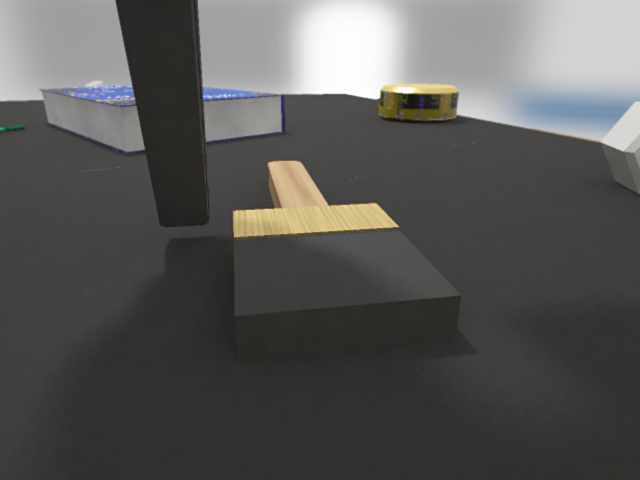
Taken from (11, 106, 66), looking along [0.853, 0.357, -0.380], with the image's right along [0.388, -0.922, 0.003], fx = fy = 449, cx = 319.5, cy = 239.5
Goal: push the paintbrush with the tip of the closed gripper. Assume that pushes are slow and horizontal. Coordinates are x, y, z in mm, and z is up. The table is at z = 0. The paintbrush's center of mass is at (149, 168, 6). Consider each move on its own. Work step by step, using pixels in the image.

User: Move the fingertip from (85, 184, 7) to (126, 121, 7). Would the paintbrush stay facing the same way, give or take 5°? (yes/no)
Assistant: Center of mass: (310, 232)
Path: (150, 303) to (429, 280)
Looking along the push, its line passes 45 mm right of the center of mass.
Pushing on the right turns it counterclockwise.
Answer: no

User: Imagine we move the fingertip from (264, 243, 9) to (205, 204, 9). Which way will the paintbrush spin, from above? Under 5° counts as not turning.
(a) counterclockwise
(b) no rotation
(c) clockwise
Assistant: Center of mass: (310, 232)
Path: (276, 151) to (289, 179)
The line of the push goes through the center of mass.
That leaves almost no lever to turn it.
Answer: b

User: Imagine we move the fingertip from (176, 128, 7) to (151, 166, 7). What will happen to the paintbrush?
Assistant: Center of mass: (310, 232)
Path: (434, 222) to (317, 229)
The line of the push goes through the center of mass.
That leaves almost no lever to turn it.
Answer: It slides along with almost no turn.
